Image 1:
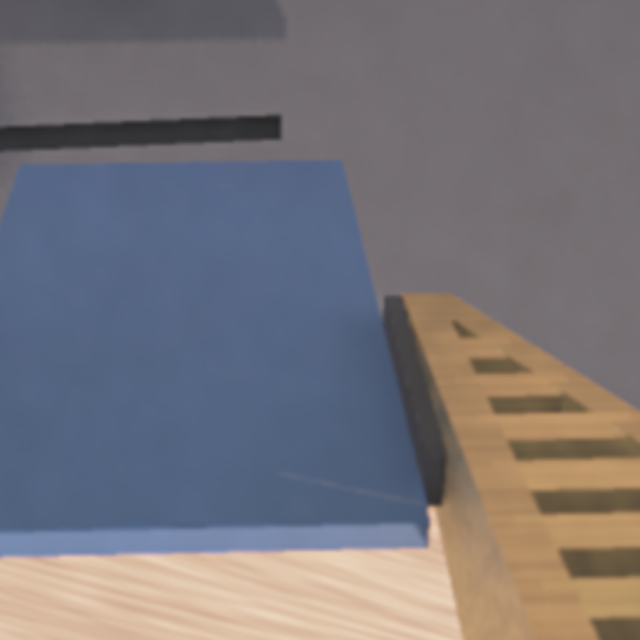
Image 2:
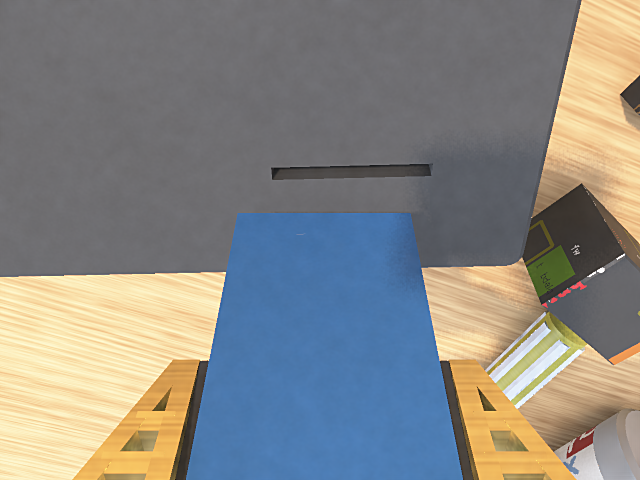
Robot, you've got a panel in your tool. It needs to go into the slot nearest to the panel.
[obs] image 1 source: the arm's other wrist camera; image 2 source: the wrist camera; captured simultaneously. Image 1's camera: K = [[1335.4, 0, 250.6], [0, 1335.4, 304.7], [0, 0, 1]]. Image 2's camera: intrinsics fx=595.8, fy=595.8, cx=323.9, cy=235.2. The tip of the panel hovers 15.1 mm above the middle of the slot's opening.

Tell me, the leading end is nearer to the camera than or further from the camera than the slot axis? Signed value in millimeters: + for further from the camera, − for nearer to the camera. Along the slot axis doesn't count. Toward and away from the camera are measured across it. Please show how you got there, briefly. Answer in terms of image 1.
Image 1: leading end at [181, 171], slot at [132, 133]
Image 2: leading end at [324, 217], slot at [351, 171]
Let g be the gap along the axis, d the offset away from image 1's camera, and s the offset to the right in image 1
s ≈ 5.9 mm
In image 1 it looks 3.2 mm out along the axis: 0.34 g + 0.94 d - 0.05 s = 3.2
In image 2 it looks 8.5 mm out along the axis: 0.53 g - 0.83 d - 0.18 s = 8.5
Solving: g = 15.2 mm, d = -1.8 mm
Answer: -1.8
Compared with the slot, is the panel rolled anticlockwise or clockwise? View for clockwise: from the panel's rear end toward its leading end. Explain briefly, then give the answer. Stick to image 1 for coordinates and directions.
Across its leading end, its midline runs from [20, 173] to [341, 169]
Matched to the slot, that would run from [21, 178] to [341, 164]
So it's rolled about 2° clockwise
Answer: clockwise
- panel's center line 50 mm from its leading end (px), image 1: [169, 423]
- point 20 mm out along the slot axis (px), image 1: [123, 199]
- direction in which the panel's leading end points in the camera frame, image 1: [-0.03, -0.46, 0.89]
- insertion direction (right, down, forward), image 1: [-0.03, -0.46, 0.89]
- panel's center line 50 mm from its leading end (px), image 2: [324, 438]
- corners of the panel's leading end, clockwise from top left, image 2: [237, 212], [410, 212], [409, 221], [238, 221]
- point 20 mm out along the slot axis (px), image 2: [355, 227]
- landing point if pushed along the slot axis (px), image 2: [324, 176]
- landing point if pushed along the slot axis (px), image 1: [183, 124]
